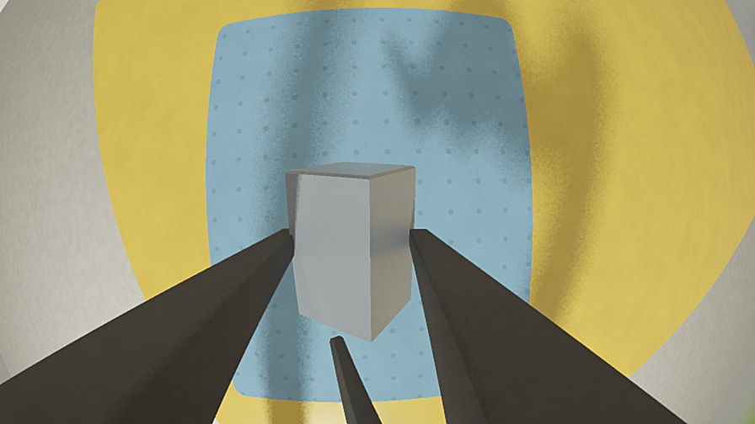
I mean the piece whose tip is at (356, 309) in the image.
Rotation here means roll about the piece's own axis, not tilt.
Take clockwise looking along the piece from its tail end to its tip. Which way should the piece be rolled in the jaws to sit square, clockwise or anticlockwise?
Anticlockwise
